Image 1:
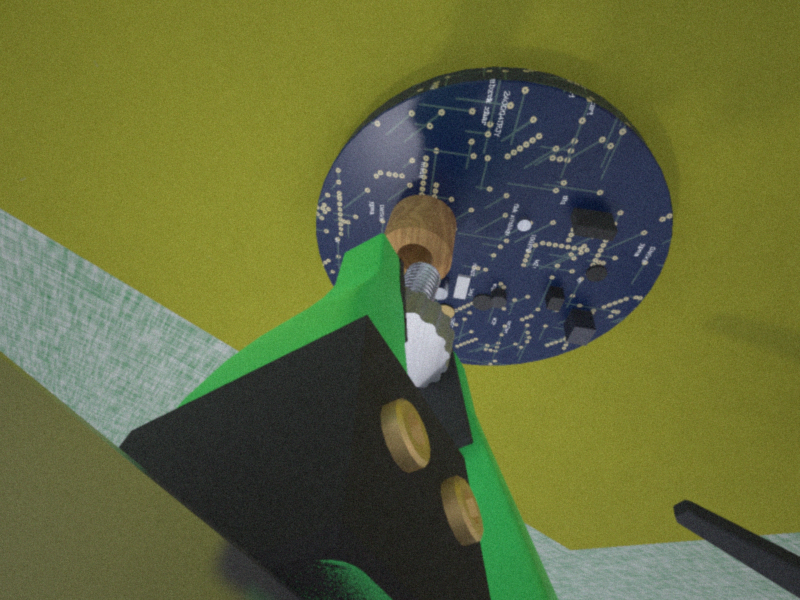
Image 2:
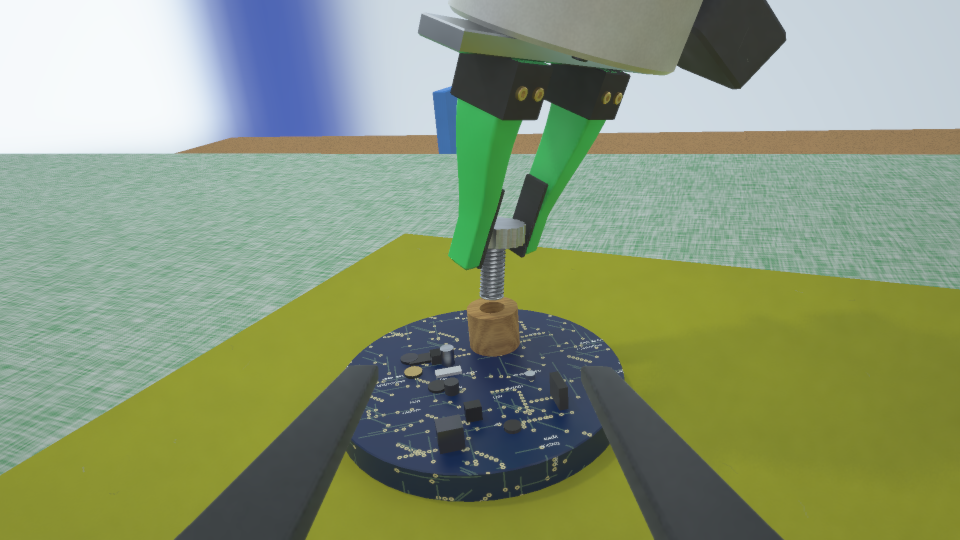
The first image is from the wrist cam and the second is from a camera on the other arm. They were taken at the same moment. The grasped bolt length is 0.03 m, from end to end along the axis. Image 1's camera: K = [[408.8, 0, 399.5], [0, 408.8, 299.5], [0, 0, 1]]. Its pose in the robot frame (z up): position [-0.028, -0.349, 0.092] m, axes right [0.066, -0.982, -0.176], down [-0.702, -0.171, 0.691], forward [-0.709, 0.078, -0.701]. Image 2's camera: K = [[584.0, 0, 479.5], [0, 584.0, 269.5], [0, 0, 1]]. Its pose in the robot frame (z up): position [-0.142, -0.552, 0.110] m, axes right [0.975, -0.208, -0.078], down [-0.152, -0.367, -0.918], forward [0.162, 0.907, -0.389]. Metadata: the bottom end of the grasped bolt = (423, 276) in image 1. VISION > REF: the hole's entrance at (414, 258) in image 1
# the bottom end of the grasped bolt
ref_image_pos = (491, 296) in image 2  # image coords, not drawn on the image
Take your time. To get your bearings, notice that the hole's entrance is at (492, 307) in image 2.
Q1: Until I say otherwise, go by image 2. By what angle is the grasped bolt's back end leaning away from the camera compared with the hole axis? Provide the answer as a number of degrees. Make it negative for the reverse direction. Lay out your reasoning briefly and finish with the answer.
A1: If it were straight, the grasped bolt would be seen about 64° from end-on
It's seen about 71° from end-on
Its back end leans 71 - 64 = 7° farther from the camera, so its leading end points closer to the camera
Final answer: 7

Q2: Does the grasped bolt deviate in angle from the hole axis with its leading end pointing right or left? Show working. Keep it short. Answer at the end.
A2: Leading end at (491, 296)
20 mm back along its center line: (493, 248)
If it were straight, that would be at (487, 250)
The difference has a component of 5.9 px right
At about 2.58 px/mm, that's 5.9 / 2.58 = 2.3 mm
Its back end leans asin(2.3 / 20) = 7° that way, so its leading end points left
Final answer: left

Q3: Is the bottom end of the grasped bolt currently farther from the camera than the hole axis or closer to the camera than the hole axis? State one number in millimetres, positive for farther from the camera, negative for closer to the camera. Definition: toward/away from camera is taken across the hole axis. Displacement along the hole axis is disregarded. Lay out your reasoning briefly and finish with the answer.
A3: Image 2: leading end at (491, 296), hole at (492, 307)
Image 1: leading end at (423, 276), hole at (414, 258)
Let g be the gap along the axis, d the offset away from image 2's camera, and s the offset to the right in image 2
s ≈ 0.1 mm
In image 2 it looks 4.3 mm out along the axis: 0.89 g + 0.45 d = 4.3
In image 1 it looks 3.4 mm across the axis (right is positive): -1.0 d + 0.1 s = 3.4
Solving: g = 6.5 mm, d = -3.4 mm
Final answer: -3.4

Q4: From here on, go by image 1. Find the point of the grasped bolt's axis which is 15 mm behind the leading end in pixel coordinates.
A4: (410, 309)

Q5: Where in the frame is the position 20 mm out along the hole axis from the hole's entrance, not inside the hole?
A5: (402, 308)

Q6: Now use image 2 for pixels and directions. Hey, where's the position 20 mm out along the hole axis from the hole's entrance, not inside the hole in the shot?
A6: (488, 262)

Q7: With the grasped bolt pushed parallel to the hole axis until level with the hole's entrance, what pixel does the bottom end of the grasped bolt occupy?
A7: (492, 311)

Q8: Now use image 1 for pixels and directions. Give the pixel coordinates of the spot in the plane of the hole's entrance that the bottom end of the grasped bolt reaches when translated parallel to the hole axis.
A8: (426, 261)
